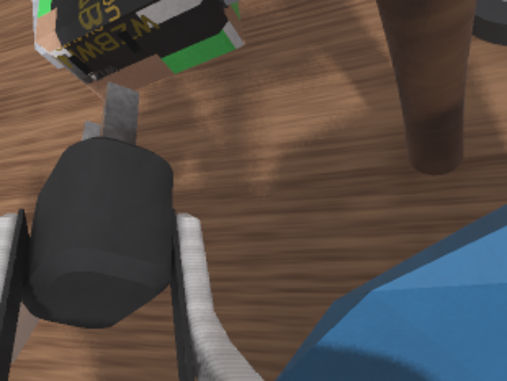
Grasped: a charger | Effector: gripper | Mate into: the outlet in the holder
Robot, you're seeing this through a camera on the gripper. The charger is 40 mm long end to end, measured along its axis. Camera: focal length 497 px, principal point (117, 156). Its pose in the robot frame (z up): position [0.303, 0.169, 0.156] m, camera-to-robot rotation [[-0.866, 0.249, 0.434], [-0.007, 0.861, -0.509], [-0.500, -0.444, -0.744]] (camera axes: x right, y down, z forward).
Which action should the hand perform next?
Tilt the charger's back end 4.5° right and 5.8° away from the camera, pivoting on its tip. Turn it 33.4° clockwise, as seen from its back end. Shift the charger 1.3 mm left and 1.9 mm toward the camera. Then guide it straight in.
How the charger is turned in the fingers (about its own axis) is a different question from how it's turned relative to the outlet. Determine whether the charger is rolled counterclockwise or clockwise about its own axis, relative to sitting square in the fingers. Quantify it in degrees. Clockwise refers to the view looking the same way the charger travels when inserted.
clockwise, 22.9°
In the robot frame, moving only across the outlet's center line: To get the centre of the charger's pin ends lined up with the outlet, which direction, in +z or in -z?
+z
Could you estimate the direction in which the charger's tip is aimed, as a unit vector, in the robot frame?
[-0.01, -0.99, -0.11]
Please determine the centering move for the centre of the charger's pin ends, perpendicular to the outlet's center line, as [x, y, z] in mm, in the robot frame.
[0.1, 0.0, 2.3]
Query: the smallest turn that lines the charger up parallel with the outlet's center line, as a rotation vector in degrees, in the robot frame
[-7, 0, 1]
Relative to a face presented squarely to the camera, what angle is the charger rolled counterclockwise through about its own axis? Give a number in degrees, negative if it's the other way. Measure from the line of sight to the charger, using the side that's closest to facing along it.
-17.9
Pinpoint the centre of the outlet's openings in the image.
(104, 53)
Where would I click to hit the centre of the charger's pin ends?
(110, 107)
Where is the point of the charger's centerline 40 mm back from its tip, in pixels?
(88, 303)
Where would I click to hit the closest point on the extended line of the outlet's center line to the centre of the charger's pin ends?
(103, 102)
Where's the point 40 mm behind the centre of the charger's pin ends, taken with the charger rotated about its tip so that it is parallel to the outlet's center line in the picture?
(108, 311)
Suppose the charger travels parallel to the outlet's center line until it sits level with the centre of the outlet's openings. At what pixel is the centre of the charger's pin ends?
(110, 60)
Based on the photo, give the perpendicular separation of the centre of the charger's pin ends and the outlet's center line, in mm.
2.3 mm
